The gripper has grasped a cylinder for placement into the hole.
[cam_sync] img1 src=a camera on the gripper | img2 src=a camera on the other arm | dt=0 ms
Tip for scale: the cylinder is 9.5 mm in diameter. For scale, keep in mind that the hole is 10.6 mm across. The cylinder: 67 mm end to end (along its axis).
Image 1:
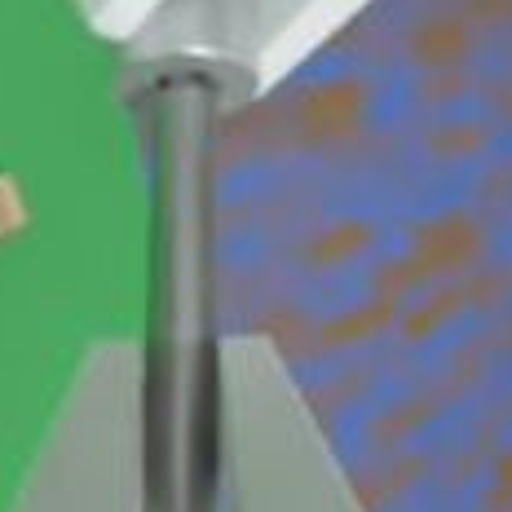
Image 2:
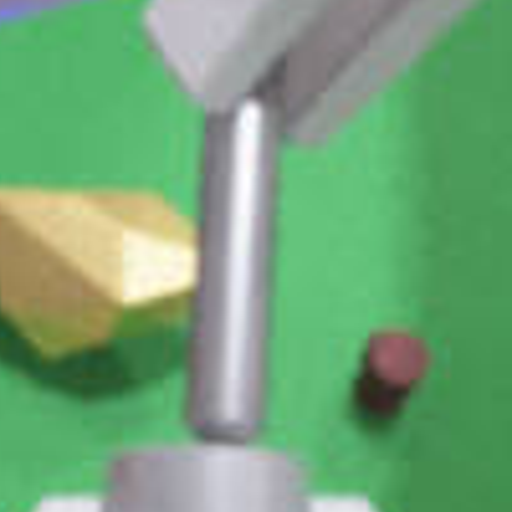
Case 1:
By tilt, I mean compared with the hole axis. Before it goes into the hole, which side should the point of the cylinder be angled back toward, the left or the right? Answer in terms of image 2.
It should be angled back toward the right.
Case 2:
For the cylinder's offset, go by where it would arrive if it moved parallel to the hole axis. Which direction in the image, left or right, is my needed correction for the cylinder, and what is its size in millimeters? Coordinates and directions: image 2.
Left, 1.7 mm
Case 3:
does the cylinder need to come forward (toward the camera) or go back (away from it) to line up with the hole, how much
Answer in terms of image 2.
back, 1.6 mm
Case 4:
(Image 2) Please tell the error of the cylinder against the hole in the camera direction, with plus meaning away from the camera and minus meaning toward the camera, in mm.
-1.6 mm
